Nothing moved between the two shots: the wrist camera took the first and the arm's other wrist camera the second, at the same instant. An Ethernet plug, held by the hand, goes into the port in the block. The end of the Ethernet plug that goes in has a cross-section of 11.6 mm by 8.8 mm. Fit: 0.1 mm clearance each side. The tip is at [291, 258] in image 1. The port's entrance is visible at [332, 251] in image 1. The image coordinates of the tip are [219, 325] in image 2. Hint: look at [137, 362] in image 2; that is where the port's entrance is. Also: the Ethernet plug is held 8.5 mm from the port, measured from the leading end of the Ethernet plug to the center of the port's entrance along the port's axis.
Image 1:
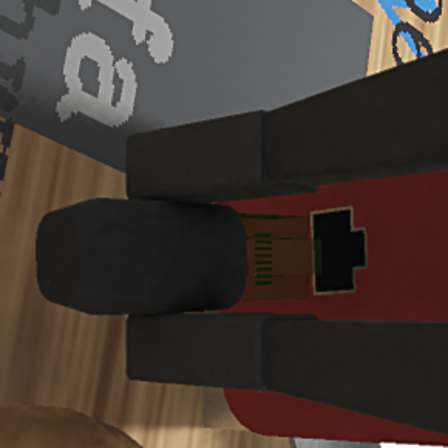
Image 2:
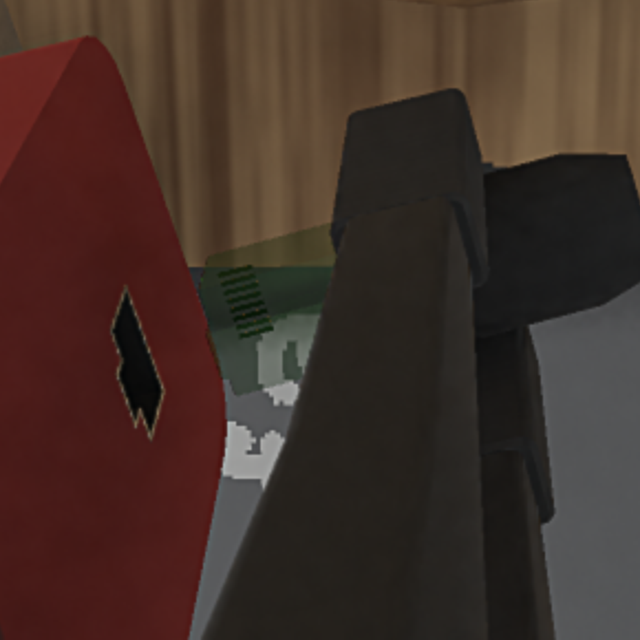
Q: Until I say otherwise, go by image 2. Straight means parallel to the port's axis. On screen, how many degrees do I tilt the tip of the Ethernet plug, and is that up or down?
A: 2°, up
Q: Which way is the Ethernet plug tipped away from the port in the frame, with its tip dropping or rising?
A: dropping
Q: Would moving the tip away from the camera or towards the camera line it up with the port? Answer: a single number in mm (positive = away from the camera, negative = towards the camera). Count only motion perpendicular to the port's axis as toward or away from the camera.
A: -0.2
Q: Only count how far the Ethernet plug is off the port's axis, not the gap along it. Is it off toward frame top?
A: Yes
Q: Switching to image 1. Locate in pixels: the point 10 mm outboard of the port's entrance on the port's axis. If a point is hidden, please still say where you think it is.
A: [289, 249]
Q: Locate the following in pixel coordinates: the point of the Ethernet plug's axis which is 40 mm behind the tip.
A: [72, 256]
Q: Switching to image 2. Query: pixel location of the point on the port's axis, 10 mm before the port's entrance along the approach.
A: [237, 338]
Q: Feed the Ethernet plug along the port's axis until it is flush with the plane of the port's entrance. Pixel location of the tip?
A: [136, 345]
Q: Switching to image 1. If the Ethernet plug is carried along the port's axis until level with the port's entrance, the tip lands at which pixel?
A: [327, 259]
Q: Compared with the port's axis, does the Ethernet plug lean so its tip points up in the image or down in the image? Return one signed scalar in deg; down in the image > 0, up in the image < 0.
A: -1
